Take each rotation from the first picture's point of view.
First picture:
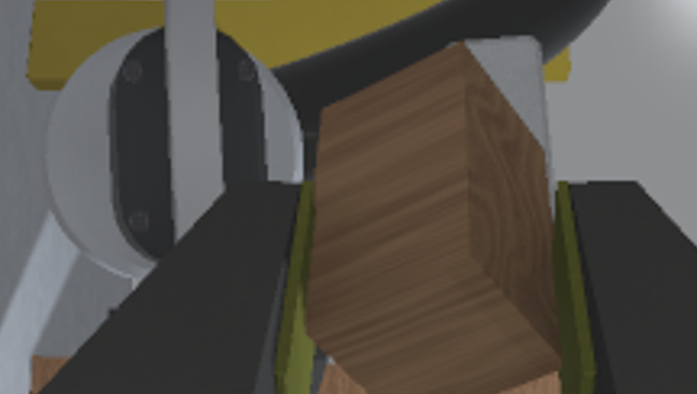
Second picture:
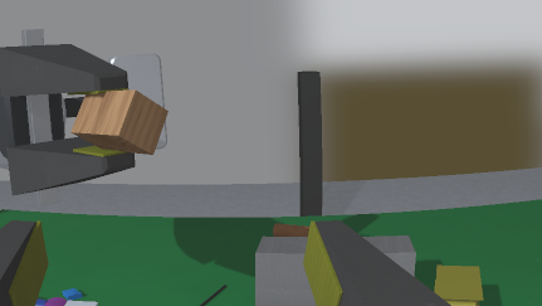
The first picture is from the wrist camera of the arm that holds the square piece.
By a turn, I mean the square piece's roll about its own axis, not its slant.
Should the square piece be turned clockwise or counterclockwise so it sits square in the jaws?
clockwise
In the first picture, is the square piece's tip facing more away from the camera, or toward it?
away
